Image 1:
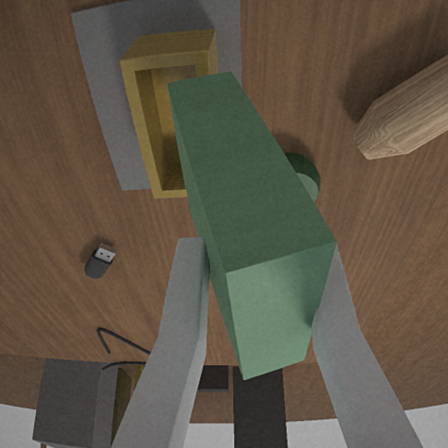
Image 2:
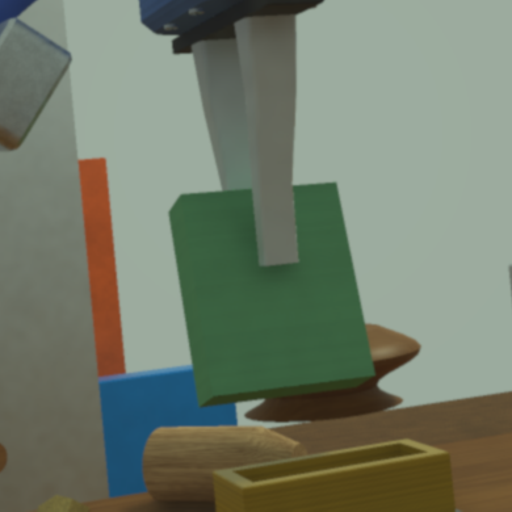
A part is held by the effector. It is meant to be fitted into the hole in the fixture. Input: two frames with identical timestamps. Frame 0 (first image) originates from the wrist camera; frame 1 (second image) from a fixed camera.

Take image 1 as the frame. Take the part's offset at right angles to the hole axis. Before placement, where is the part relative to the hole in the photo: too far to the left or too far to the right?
It's too far to the right.
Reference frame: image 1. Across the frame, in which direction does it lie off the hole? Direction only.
right
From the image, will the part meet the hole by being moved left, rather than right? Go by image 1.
Yes
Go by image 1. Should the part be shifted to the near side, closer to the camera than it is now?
No
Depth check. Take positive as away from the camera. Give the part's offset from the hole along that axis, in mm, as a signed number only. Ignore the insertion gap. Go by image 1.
-11.3
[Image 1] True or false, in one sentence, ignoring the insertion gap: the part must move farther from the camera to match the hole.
True, it must move farther from the camera.
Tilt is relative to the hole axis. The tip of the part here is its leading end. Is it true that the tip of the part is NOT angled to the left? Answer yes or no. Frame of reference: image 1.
no
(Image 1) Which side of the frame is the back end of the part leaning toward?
Right
